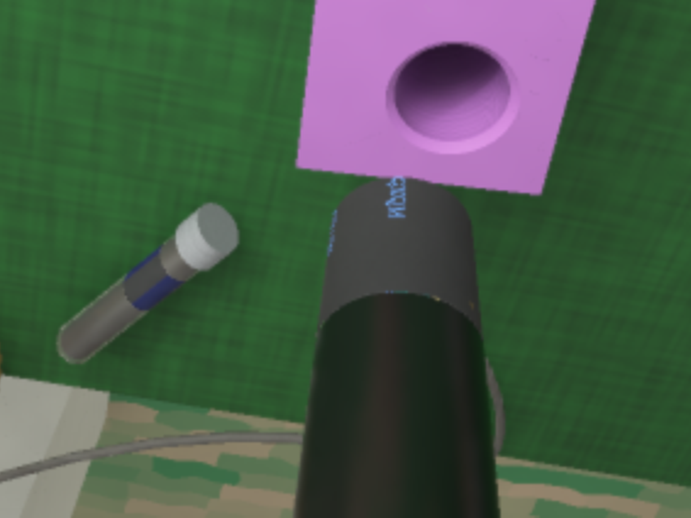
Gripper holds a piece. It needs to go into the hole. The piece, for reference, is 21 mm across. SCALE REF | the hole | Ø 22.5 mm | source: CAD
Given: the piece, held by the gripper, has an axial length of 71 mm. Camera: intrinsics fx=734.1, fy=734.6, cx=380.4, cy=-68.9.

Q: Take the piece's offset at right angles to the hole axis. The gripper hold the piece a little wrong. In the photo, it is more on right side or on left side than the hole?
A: Left side
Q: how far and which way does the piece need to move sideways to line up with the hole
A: 10.6 mm right
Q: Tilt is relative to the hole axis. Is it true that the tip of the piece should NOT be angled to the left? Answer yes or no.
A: no
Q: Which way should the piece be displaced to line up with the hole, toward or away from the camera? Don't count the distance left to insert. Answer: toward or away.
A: away
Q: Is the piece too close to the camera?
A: Yes.
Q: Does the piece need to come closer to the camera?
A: No.
